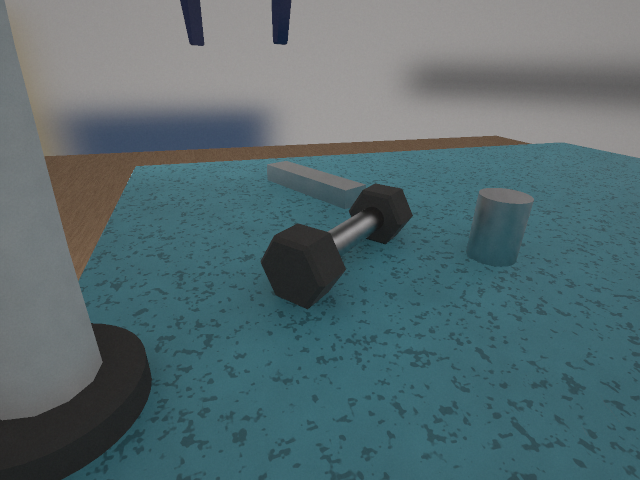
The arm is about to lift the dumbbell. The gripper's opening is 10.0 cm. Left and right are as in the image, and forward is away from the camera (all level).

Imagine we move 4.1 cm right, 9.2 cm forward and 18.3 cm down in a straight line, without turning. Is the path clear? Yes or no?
No
